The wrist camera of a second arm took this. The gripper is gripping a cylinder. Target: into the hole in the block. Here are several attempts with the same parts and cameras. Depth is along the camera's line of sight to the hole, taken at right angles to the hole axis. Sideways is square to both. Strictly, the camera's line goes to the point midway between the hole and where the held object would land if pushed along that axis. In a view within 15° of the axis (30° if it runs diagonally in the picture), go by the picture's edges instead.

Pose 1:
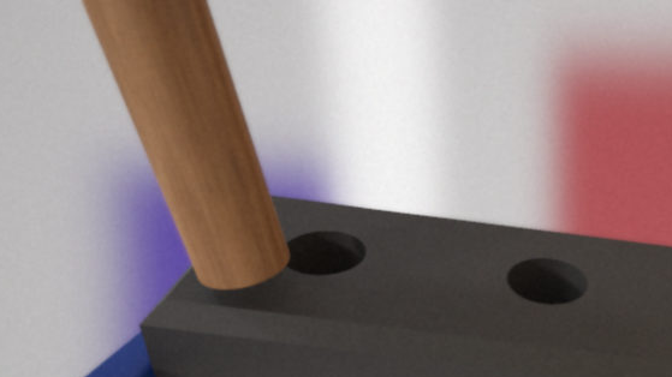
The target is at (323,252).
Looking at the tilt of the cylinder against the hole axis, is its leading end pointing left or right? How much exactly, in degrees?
8 degrees right

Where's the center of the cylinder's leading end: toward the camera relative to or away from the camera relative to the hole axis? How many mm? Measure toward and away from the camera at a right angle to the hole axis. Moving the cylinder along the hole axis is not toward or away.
5.7 mm toward

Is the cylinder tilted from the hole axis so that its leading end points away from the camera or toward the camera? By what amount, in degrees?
4 degrees toward

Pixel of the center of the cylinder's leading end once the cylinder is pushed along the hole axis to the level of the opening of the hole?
(248,285)

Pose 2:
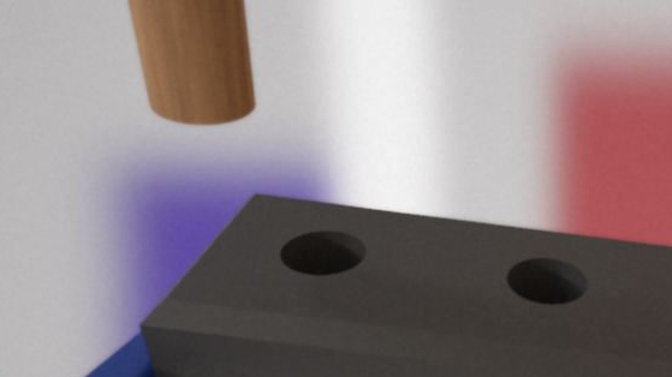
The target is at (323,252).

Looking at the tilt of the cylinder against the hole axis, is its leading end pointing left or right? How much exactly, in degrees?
2 degrees left

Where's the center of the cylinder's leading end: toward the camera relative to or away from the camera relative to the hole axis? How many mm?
0.8 mm toward

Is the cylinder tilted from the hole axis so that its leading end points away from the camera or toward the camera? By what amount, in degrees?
3 degrees away

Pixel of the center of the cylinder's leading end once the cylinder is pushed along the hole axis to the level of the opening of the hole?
(236,264)

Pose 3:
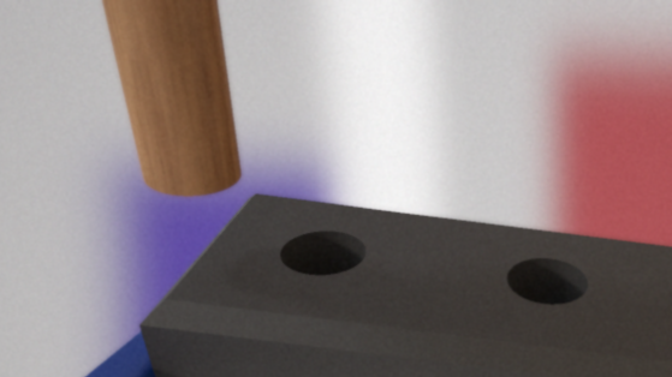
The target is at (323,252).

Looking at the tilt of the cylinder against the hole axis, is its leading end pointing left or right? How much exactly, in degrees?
2 degrees left

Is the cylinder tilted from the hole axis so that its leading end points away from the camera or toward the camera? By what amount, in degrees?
1 degree away

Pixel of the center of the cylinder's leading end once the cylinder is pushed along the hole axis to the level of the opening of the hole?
(211,256)

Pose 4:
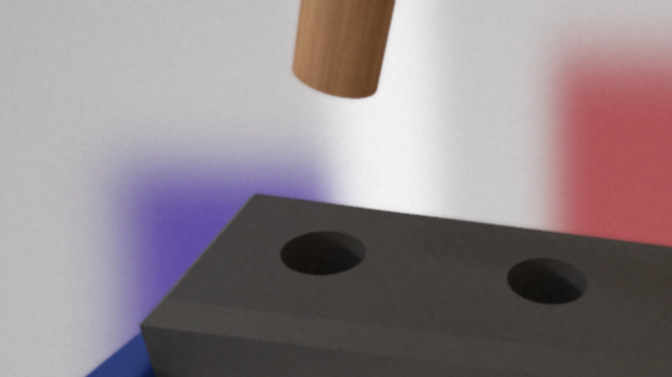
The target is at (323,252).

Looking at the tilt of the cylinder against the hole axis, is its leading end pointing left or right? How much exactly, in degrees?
13 degrees left

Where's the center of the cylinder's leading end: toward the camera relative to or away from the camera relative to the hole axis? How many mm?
9.0 mm away

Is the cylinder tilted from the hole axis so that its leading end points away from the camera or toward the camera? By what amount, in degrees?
5 degrees away

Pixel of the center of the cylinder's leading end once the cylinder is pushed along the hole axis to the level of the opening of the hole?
(347,216)

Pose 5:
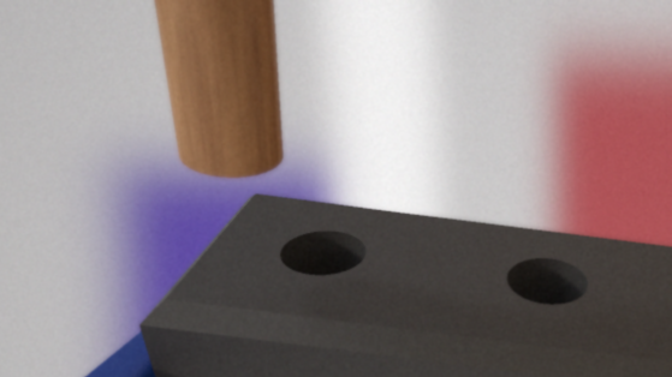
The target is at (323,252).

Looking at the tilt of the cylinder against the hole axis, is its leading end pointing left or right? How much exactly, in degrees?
4 degrees left

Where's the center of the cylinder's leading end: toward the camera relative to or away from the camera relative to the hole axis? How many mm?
4.7 mm toward

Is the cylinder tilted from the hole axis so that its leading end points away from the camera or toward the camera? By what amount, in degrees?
2 degrees away

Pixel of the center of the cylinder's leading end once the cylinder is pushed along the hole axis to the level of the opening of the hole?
(255,279)
